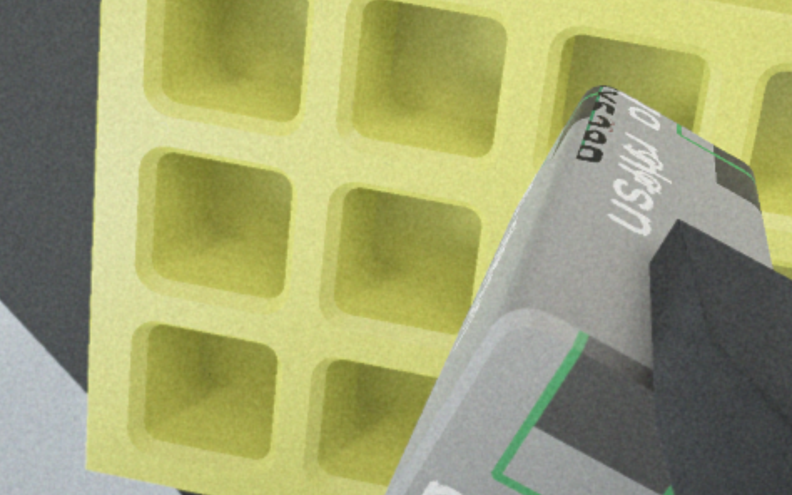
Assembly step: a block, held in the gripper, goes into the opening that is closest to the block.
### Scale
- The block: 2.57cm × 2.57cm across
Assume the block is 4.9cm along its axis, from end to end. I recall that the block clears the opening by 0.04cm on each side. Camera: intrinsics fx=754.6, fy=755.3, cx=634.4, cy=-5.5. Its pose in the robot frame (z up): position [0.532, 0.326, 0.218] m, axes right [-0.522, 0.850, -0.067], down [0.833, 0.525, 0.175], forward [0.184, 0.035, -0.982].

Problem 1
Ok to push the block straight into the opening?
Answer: Not yet. Twist the block 21° counterclockwise, as seen from its rear end. Move the block 3.2 mm left. Then guide it straight in.

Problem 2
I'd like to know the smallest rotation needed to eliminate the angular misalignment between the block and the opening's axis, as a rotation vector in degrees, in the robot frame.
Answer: [1, -2, 0]

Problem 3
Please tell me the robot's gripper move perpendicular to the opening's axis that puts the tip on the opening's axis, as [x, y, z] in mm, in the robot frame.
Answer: [1.3, -2.9, 0.0]

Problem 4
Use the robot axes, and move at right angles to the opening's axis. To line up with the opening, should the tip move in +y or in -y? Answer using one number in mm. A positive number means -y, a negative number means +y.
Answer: 2.9

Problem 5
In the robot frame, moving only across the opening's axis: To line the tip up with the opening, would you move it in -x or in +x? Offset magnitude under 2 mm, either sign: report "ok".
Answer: ok

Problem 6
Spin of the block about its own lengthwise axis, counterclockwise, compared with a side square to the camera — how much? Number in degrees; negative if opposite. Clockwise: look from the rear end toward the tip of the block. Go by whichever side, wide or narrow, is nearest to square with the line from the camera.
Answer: -22

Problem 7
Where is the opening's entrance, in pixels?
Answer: (625, 119)

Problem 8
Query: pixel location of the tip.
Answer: (631, 199)

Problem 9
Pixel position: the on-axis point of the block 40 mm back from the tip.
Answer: (597, 426)

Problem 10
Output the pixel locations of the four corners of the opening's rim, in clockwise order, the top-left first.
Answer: (562, 33), (714, 60), (687, 202), (541, 175)

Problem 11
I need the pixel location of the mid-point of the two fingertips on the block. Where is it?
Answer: (634, 414)

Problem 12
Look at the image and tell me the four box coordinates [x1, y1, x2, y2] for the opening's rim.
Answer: [541, 33, 714, 202]

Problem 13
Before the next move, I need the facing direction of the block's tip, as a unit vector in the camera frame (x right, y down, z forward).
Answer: [0.07, -0.21, 0.98]

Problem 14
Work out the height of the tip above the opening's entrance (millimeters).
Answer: 30.8 mm

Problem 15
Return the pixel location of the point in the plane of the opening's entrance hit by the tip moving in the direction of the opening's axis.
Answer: (644, 121)
